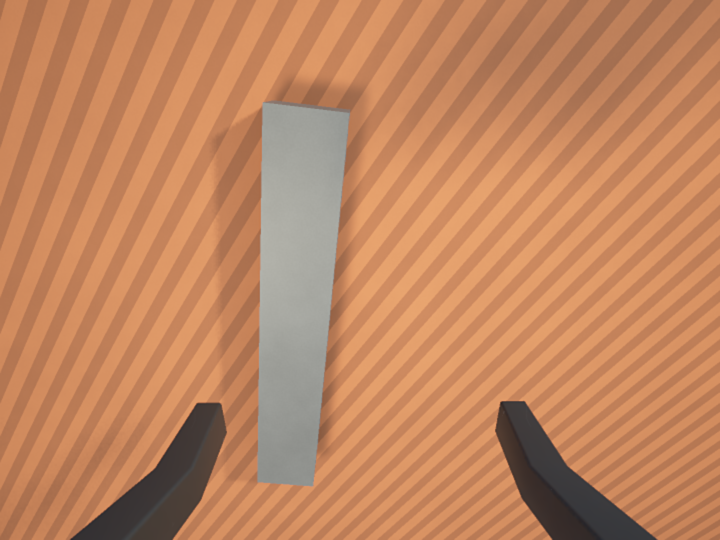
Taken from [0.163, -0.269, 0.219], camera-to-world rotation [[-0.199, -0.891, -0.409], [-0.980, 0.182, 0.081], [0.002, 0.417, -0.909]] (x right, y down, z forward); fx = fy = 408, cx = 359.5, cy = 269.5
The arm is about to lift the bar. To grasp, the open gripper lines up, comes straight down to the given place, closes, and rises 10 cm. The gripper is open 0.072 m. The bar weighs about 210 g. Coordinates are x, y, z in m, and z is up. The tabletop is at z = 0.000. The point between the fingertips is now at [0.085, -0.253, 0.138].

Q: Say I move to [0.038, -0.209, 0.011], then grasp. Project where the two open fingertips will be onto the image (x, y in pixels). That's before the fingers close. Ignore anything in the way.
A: [243, 329] and [363, 328]

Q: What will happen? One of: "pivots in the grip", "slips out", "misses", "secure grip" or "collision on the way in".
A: secure grip

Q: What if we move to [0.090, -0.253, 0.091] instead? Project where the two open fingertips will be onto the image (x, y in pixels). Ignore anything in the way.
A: [258, 309] and [456, 308]

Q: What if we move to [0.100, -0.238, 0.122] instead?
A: [171, 344] and [423, 343]

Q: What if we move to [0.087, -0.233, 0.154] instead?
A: [115, 478] and [428, 476]
